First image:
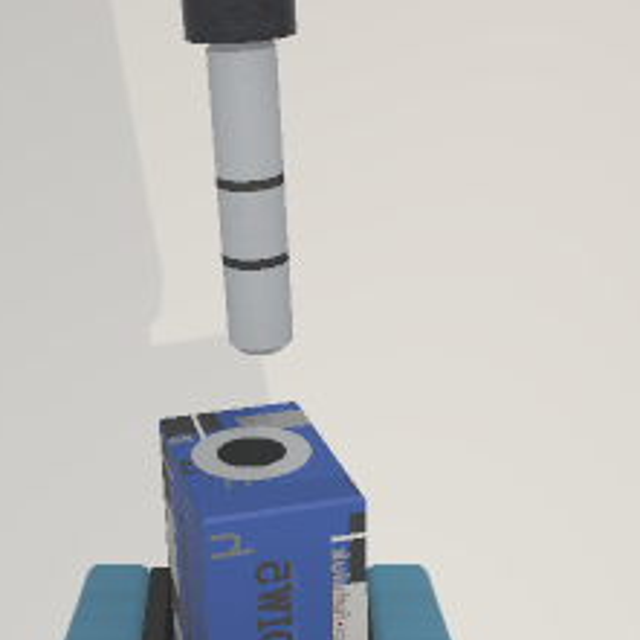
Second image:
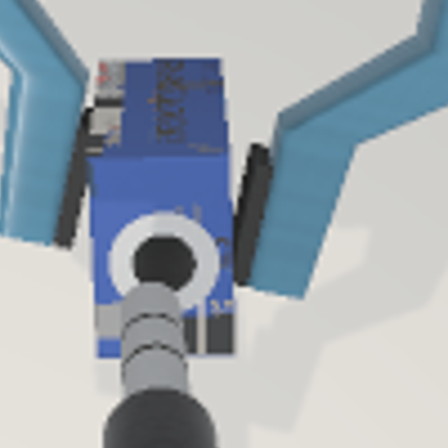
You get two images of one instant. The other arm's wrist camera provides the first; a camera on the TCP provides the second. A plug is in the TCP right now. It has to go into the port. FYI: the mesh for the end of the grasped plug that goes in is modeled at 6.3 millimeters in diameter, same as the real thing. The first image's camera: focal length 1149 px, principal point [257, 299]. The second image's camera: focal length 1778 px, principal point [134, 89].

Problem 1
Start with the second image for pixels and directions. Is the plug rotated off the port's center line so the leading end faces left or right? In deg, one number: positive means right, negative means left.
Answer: -2
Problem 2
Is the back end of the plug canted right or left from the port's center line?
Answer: Right
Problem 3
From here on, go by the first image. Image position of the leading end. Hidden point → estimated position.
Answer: [261, 346]
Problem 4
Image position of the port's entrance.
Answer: [251, 452]
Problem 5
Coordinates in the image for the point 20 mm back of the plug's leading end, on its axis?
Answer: [248, 145]
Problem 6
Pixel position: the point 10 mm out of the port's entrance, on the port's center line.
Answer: [247, 359]
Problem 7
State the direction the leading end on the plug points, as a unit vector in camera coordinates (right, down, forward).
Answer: [0.06, 0.94, 0.35]
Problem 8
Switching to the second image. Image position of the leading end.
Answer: [150, 306]
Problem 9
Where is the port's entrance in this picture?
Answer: [164, 264]
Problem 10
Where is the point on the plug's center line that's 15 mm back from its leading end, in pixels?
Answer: [154, 367]
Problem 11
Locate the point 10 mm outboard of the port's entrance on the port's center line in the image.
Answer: [164, 301]
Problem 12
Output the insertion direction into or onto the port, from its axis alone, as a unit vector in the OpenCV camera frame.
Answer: [0.02, -0.30, 0.95]
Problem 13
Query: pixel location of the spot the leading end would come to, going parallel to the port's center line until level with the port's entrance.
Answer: [151, 264]
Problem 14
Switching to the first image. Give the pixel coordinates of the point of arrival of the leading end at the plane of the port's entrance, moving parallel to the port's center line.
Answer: [265, 450]
